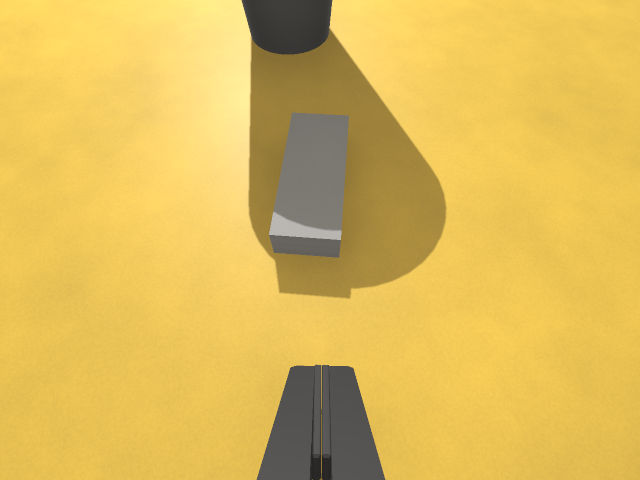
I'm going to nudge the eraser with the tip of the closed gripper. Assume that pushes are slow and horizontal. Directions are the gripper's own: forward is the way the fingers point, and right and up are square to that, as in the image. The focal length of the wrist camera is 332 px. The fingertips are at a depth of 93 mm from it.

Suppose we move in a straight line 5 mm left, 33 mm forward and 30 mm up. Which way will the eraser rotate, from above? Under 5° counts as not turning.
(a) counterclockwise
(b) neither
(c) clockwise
b
